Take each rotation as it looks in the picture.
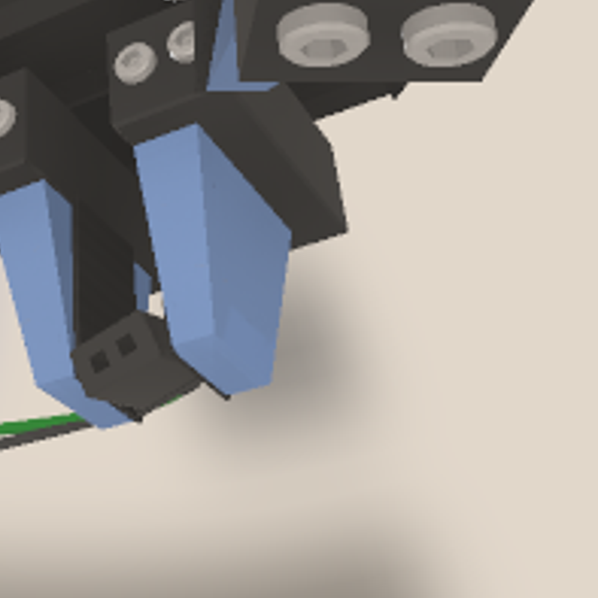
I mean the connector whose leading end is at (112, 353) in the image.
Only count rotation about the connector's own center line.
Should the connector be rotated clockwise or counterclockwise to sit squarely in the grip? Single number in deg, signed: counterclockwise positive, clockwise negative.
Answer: -14.3
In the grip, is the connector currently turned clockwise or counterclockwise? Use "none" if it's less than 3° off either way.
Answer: Counterclockwise
